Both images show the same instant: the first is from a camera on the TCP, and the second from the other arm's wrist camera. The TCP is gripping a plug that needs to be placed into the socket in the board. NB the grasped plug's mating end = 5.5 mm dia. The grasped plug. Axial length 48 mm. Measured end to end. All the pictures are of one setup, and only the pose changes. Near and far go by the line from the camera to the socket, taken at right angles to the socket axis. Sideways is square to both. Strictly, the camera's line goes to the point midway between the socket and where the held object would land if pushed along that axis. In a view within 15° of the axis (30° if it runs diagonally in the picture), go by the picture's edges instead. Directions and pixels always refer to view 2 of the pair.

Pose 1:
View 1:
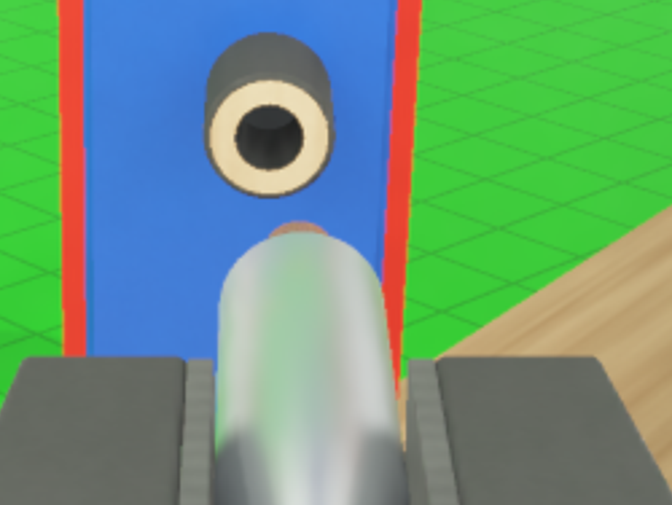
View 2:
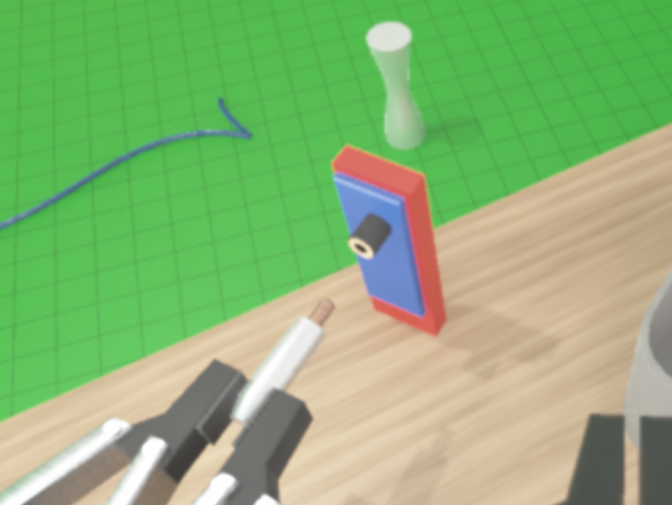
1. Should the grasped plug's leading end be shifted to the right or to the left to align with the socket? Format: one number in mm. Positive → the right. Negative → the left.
-2
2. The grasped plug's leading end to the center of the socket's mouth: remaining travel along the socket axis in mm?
23 mm

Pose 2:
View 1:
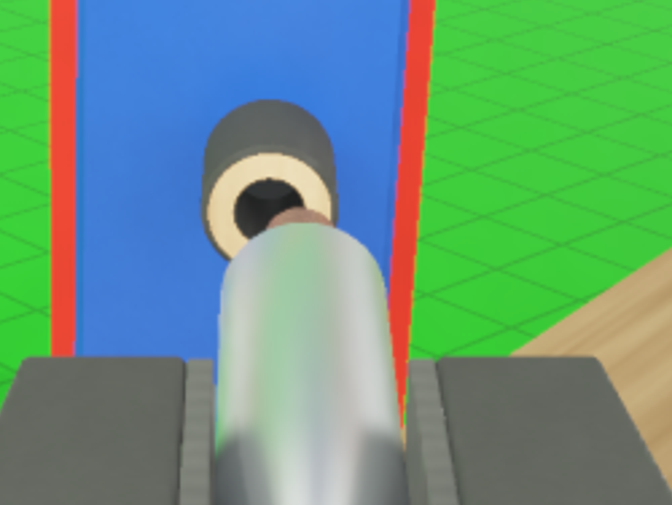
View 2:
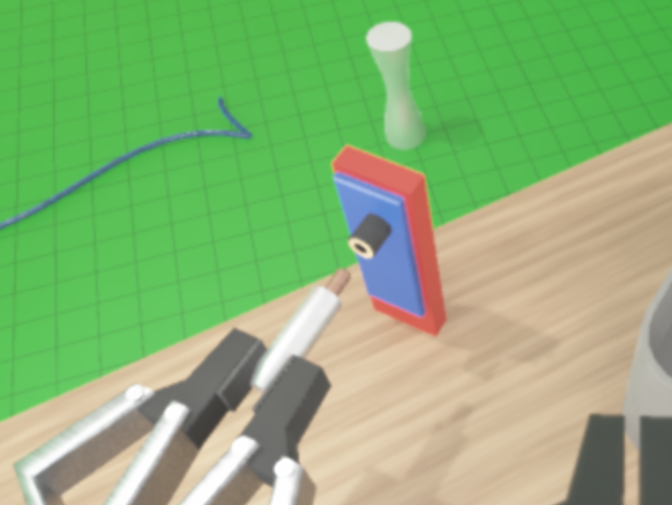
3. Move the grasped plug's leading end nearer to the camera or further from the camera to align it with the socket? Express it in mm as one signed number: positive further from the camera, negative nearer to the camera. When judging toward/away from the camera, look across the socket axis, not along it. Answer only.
3
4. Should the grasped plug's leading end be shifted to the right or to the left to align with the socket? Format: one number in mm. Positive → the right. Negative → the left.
-1
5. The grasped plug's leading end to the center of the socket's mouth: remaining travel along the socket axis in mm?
12 mm

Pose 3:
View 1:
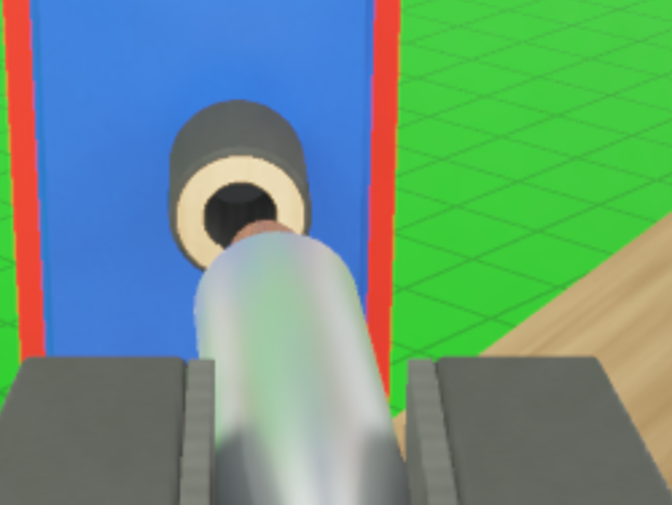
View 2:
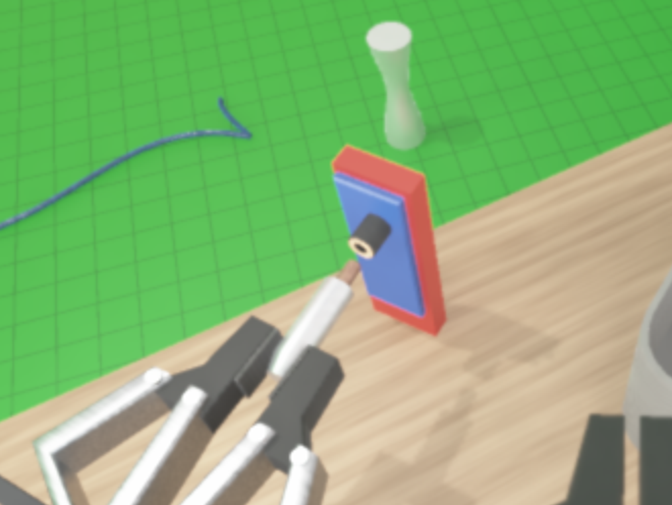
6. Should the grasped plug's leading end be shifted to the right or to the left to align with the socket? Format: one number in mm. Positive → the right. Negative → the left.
-2
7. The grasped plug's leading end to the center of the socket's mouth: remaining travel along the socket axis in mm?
6 mm

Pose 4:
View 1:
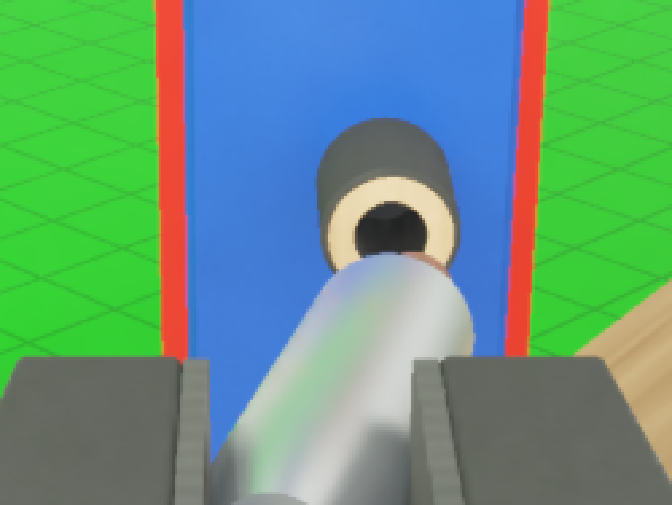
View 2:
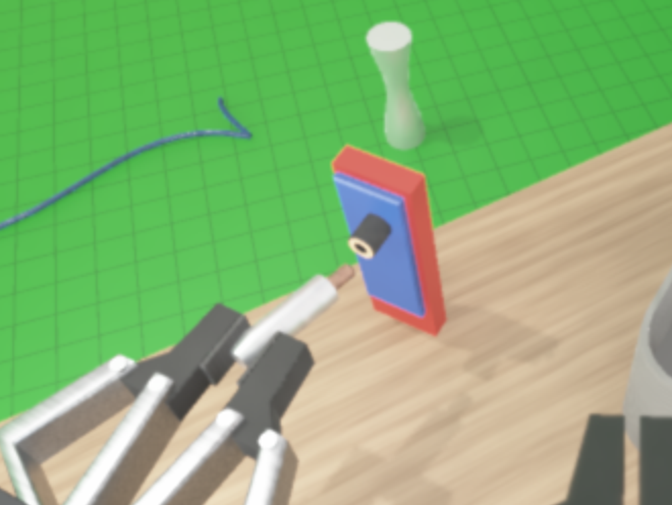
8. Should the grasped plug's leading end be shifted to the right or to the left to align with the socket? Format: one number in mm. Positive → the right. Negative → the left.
-1
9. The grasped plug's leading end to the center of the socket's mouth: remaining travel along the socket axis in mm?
9 mm
